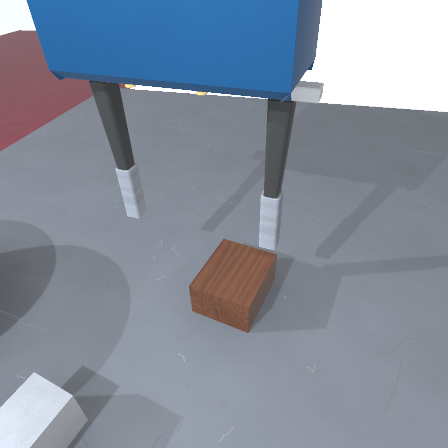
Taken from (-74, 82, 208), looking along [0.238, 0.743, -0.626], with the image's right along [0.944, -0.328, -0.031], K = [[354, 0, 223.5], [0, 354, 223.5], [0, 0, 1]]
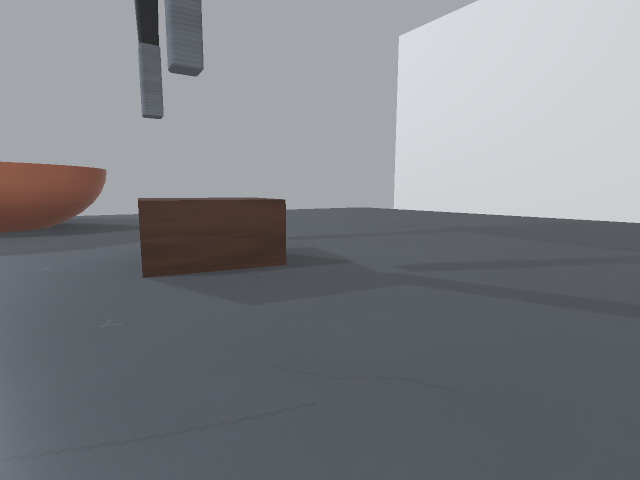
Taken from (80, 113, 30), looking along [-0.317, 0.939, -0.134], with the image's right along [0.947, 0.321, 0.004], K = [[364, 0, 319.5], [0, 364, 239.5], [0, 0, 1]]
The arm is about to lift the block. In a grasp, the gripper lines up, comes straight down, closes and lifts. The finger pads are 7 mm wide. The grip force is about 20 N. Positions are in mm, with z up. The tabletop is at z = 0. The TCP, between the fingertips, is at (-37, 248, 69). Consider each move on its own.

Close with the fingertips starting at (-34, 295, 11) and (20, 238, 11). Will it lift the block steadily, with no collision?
Yes

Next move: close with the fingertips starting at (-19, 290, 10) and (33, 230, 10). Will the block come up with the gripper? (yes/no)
yes

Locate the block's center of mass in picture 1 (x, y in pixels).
(235, 282)

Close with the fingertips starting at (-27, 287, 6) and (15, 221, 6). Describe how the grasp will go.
It's held firmly, and lifts cleanly.

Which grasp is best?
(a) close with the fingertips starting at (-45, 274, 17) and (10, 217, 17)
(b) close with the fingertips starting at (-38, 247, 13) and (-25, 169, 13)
(a)

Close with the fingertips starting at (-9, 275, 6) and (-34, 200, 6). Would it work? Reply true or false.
false

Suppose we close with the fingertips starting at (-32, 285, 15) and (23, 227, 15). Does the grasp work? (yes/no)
yes

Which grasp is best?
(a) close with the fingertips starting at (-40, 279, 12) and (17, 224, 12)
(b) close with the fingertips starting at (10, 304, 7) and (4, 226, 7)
(a)
